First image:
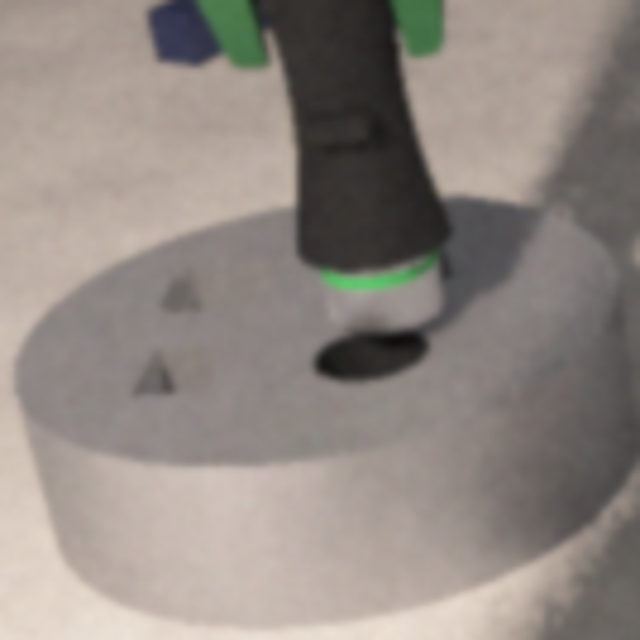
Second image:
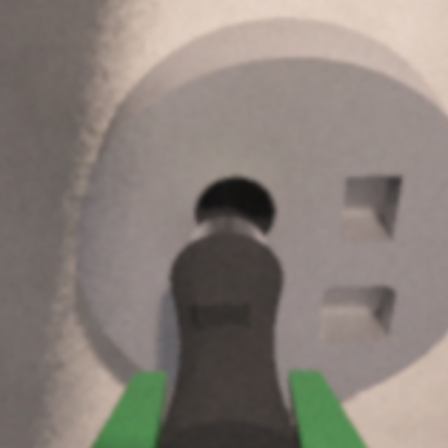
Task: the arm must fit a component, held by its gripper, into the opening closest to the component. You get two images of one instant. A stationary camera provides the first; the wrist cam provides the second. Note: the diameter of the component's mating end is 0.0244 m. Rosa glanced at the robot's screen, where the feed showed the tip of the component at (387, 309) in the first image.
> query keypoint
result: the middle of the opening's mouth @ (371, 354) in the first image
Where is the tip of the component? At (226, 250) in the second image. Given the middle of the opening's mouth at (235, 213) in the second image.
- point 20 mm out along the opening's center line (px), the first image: (354, 267)
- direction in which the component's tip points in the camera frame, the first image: [0.09, 0.86, 0.50]
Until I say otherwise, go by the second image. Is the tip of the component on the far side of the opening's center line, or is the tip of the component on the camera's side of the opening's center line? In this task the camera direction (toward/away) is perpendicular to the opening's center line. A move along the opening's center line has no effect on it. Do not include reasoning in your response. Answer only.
far side
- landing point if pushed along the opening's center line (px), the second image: (226, 240)
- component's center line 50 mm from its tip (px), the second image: (227, 362)
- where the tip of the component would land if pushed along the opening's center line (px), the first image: (392, 333)
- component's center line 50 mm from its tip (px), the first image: (346, 85)
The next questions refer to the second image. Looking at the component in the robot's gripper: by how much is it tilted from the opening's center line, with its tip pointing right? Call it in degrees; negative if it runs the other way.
0
